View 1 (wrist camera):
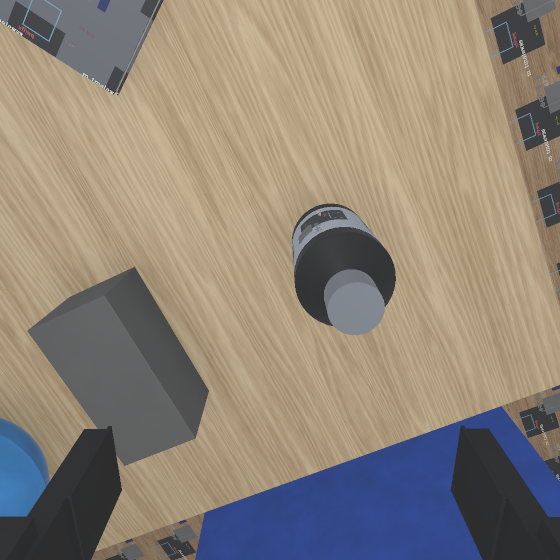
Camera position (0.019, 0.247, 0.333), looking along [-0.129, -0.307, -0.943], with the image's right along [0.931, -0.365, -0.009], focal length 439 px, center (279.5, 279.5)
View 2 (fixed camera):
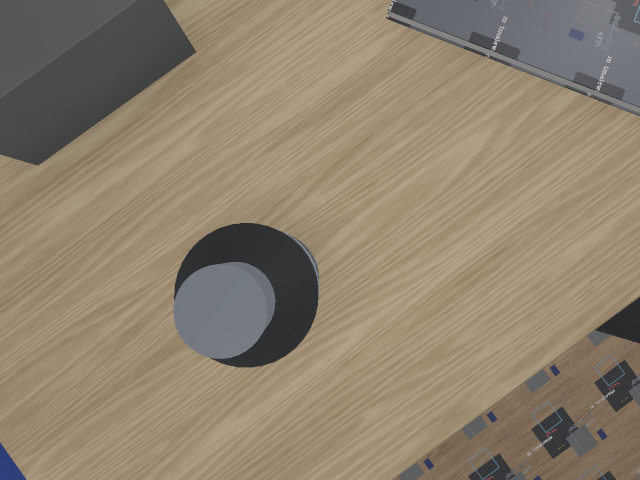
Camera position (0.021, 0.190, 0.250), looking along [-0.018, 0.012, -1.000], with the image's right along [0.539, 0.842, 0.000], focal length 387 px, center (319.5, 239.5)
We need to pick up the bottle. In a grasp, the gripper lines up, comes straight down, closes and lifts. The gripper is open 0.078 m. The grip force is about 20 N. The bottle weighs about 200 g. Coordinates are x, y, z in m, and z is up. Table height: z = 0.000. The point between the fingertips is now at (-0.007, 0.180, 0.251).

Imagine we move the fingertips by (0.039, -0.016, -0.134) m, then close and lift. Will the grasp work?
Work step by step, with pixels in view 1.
Open fingertips: (290, 276) and (441, 275)
Their height above the table: 0.117 m
Way in: clear.
The fingers overlap it by 0.018 m from their tips.
Width at the pads: 0.028 m
Once gripped, the pads press on it about 10° from head-on.
Weight: about 200 g
Center of mass: (337, 261), 0.009 m horizontally from the middle of where it's gripped
The pads can hold that.
Answer: Yes.

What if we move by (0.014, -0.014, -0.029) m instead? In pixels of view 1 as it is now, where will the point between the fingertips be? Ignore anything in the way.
(344, 411)

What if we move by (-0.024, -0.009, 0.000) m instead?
(207, 513)
